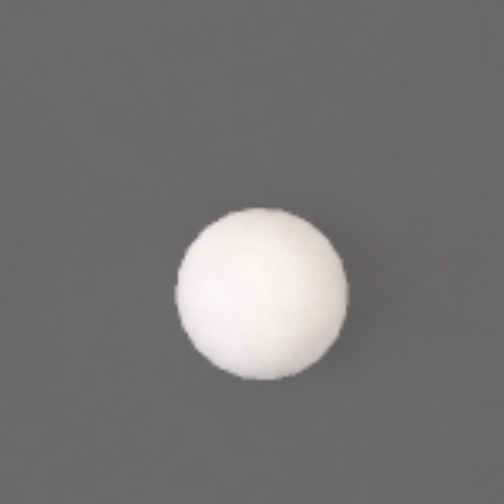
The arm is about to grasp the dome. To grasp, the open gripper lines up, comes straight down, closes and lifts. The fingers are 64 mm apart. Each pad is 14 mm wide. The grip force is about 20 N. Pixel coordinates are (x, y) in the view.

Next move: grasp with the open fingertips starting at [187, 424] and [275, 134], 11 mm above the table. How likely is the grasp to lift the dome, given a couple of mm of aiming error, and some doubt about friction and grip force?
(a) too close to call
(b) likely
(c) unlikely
a
